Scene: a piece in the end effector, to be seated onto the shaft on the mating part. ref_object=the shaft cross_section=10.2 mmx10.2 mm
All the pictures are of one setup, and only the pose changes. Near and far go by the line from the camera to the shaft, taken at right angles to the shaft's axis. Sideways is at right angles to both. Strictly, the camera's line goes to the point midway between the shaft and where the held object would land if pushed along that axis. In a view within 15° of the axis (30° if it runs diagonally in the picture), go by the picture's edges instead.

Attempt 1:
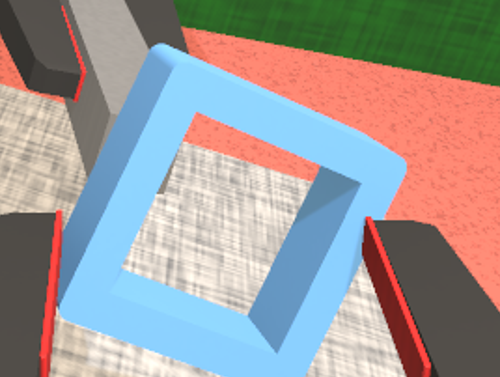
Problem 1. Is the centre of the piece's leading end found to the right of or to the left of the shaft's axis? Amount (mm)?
6 mm right
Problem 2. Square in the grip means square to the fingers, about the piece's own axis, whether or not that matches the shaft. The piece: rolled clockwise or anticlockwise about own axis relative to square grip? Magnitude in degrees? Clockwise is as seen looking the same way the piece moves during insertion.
25° clockwise
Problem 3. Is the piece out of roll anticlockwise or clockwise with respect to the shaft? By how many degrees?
13° clockwise
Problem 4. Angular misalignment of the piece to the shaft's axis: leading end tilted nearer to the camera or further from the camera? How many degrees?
11° further
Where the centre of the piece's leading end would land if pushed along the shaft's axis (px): (179, 141)

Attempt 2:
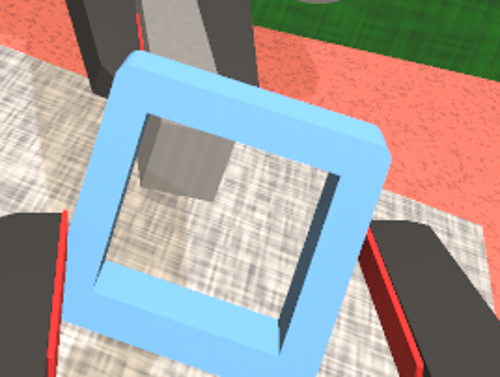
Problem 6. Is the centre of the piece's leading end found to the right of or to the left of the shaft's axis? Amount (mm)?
2 mm right
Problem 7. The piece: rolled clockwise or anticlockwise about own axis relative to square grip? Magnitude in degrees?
15° clockwise
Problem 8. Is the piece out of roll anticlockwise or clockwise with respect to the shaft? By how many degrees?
0°
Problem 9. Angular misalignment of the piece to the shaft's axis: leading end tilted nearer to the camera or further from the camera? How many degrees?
17° further
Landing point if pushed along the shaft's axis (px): (199, 128)

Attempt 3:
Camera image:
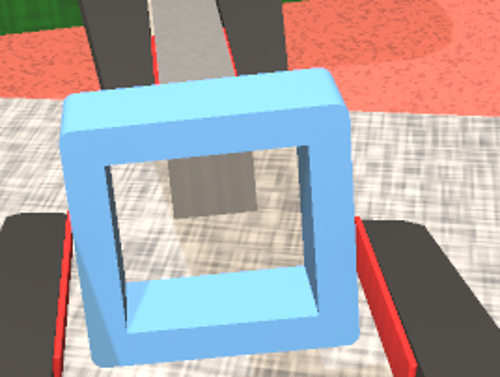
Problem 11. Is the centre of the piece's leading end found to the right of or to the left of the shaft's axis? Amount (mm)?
1 mm left
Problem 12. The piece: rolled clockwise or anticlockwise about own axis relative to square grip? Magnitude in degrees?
8° anticlockwise
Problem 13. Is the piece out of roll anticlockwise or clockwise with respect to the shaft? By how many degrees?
0°
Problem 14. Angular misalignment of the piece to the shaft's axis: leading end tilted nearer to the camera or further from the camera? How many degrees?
0°
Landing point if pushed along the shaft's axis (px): (202, 168)
